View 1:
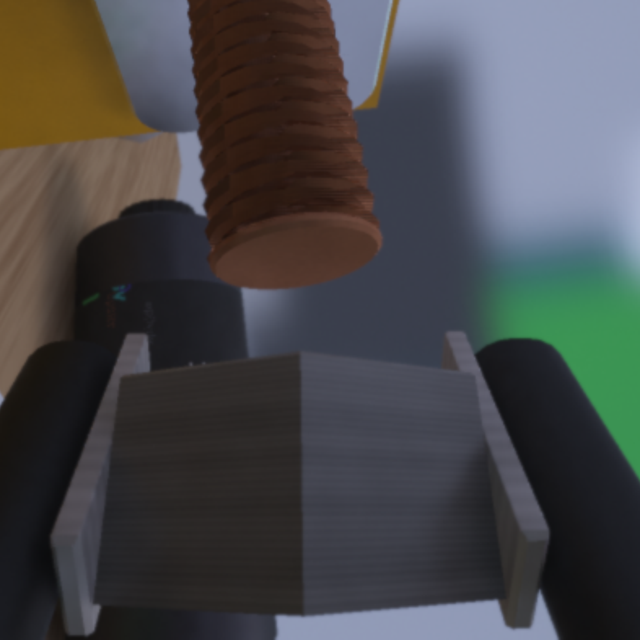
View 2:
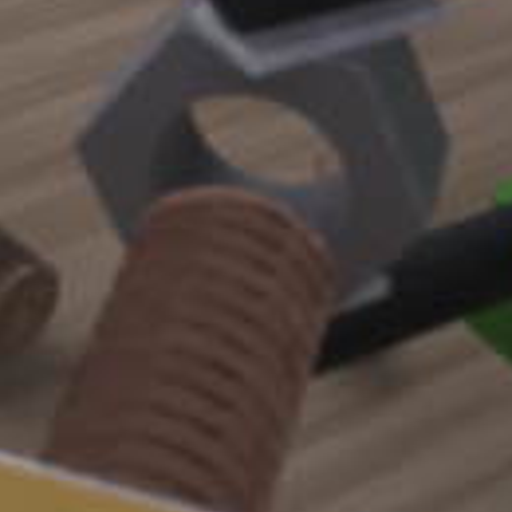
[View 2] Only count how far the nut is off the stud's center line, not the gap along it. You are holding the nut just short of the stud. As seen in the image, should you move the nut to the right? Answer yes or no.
Yes

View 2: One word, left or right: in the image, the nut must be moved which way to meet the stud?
right

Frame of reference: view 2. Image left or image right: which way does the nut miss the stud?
Image left

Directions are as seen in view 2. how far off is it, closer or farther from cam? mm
farther, 2 mm

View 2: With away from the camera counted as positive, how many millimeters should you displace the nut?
-2 mm

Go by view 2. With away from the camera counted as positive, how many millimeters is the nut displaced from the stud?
2 mm

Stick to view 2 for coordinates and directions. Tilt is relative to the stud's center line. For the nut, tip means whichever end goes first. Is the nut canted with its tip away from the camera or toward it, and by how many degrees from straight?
Tip toward the camera, 7.7°

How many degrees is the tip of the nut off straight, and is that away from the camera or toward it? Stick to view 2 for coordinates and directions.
7.7°, toward the camera
